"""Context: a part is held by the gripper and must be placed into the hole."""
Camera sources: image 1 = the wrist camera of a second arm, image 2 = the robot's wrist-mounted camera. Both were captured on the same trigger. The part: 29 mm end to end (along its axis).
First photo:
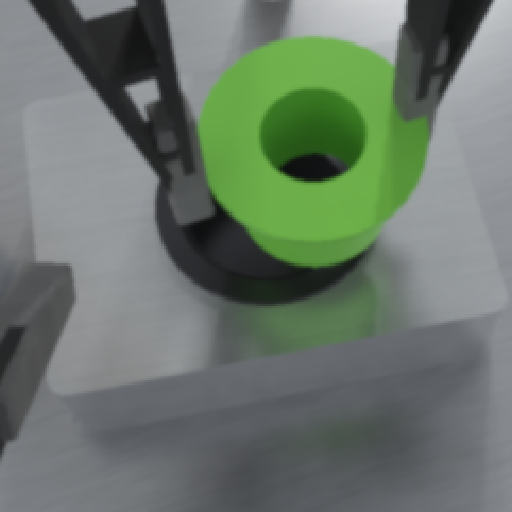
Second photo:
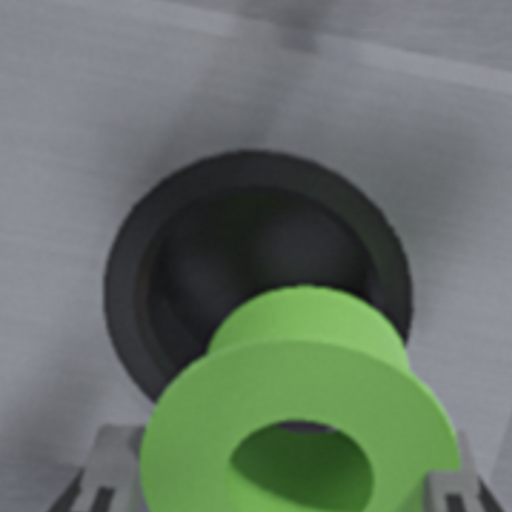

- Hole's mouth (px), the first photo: (268, 200)
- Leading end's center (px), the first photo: (314, 195)
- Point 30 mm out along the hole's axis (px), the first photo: (260, 127)
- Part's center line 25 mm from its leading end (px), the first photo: (313, 143)
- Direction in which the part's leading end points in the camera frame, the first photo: [-0.01, 0.35, 0.94]
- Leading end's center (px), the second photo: (307, 380)
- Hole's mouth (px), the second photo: (258, 309)
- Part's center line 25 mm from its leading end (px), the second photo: (300, 466)
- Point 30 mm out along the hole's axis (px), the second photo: (249, 384)
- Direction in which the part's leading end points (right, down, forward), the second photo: [0.04, -0.57, 0.82]
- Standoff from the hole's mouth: 10.2 mm
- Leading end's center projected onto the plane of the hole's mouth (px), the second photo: (307, 356)
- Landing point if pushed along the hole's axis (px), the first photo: (315, 217)
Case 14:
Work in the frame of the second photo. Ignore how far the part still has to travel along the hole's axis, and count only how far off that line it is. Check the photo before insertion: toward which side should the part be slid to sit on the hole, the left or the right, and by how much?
The left, 9.3 mm
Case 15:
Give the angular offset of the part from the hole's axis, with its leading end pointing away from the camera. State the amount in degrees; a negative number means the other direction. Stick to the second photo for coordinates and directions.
-5
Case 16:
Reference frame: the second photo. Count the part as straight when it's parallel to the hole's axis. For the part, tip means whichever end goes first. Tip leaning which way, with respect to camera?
Toward the camera.
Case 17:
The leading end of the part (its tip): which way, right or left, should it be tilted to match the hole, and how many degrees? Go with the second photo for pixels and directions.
Left, 2°
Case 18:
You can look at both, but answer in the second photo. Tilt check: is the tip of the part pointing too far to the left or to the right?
right
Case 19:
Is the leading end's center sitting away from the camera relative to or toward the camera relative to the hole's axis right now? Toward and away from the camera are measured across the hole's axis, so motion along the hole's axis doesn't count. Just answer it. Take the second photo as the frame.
Away
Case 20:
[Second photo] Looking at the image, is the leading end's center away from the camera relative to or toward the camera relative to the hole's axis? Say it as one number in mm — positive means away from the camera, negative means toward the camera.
8.4
